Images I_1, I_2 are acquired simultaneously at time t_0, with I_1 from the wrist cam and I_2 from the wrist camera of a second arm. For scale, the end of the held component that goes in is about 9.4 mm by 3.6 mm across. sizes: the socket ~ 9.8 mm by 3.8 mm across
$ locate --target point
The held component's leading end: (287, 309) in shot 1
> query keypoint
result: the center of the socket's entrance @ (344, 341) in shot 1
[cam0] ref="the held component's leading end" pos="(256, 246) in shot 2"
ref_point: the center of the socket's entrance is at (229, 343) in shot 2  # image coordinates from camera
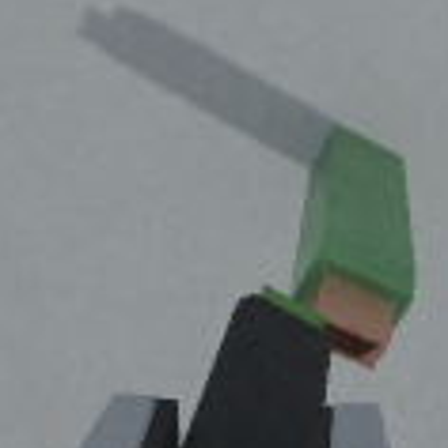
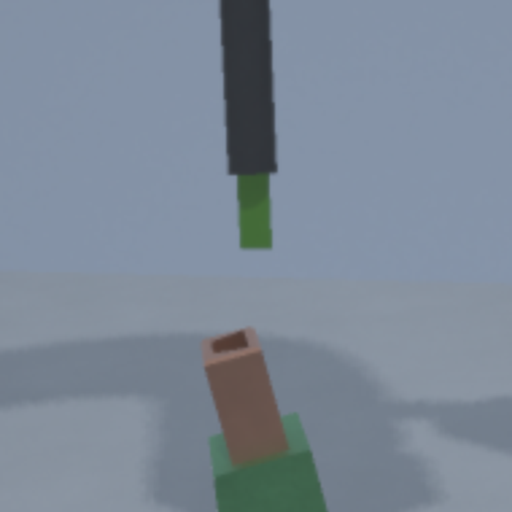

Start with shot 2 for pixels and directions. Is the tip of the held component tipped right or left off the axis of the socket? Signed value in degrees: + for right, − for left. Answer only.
-12.7
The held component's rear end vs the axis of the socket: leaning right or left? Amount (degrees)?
right, 12.7°
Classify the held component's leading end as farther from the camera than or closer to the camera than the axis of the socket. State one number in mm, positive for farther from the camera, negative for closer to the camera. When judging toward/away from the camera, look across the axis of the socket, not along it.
10.8
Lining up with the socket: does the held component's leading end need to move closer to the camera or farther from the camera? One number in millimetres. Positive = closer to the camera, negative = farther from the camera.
10.8
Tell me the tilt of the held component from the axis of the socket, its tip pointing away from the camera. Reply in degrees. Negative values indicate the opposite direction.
-3.1
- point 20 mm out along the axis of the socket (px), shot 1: (331, 421)
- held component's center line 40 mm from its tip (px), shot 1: (258, 427)
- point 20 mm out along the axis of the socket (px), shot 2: (177, 161)
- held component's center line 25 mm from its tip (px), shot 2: (245, 19)
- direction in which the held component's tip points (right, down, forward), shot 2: [0.03, 0.98, 0.18]
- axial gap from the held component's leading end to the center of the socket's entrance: 7.6 mm
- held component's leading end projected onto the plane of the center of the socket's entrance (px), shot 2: (273, 311)
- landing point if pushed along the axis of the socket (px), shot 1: (294, 282)
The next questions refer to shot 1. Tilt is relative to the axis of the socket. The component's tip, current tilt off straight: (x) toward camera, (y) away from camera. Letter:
y
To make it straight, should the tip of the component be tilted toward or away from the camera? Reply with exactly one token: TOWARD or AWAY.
TOWARD
